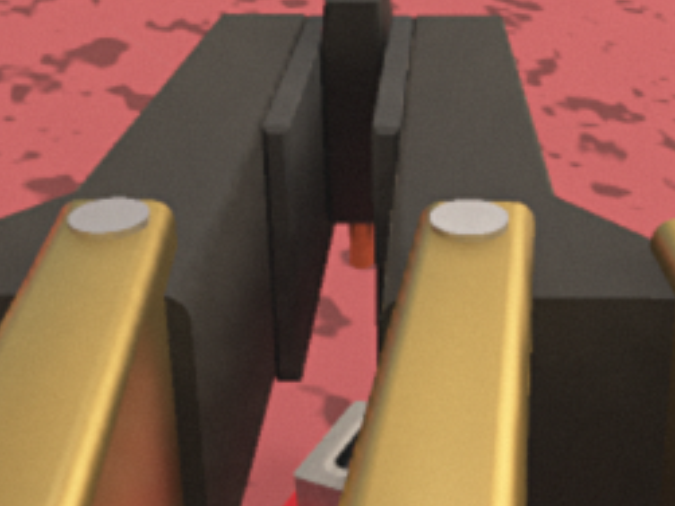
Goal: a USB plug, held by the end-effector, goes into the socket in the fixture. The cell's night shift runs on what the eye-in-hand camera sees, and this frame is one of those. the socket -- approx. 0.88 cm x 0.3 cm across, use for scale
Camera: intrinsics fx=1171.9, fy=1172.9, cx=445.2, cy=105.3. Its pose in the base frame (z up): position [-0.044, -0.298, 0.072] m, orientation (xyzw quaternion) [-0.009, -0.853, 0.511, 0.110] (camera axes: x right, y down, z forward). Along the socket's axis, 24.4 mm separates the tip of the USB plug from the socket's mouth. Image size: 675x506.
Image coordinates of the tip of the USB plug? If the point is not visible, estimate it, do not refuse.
[363, 249]

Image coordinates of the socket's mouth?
[359, 445]

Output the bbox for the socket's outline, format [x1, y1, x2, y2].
[334, 422, 384, 469]

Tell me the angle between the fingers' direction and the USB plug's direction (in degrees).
85.7°

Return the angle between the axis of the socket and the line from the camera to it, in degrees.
51.9°

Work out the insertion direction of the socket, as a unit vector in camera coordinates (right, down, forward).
[0.02, 0.93, 0.38]

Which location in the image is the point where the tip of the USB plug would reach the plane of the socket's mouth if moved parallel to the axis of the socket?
[373, 437]

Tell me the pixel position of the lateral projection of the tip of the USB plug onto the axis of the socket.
[348, 256]

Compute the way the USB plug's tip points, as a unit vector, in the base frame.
[-0.16, 0.07, -0.98]

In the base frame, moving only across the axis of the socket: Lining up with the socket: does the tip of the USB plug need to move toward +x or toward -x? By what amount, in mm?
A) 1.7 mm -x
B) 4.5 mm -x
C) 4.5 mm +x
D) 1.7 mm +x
D

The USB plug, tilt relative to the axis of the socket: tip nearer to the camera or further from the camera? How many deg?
further, 2.8°

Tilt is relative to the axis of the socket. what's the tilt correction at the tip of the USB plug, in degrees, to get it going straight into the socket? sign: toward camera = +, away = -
+2.8°

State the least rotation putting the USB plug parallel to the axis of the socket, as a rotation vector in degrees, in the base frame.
[3, 1, 0]

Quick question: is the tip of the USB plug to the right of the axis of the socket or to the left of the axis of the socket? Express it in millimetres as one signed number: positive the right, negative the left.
1.6

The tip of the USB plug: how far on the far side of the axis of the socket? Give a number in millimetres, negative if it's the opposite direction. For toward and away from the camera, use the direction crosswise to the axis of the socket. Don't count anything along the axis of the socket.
1.2

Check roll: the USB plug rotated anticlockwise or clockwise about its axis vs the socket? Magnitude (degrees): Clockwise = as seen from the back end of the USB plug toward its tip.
anticlockwise, 23.9°

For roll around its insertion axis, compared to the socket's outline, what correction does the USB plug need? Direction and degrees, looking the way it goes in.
Clockwise 23.9°

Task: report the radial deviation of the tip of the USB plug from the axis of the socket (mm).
2.0 mm
